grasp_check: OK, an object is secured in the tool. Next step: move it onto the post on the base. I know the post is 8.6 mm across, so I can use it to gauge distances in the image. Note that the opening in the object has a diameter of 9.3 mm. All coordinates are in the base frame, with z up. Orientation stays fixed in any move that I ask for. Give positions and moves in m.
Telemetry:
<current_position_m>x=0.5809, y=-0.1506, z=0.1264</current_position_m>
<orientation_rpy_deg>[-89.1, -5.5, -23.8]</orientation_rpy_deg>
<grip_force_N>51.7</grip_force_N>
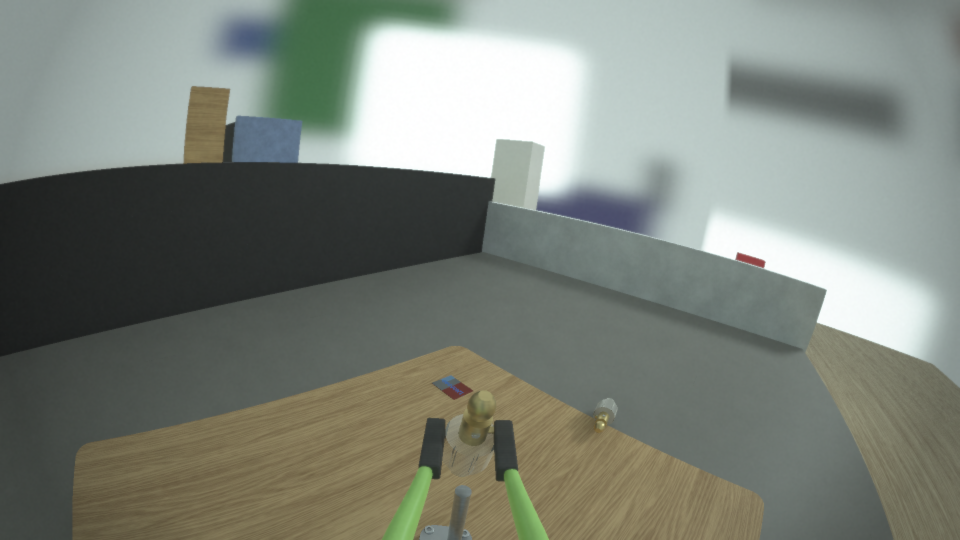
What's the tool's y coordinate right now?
-0.1506 m
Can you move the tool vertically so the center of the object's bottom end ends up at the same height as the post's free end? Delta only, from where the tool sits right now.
x=0.0000, y=0.0000, z=-0.0132
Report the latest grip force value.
51.7 N
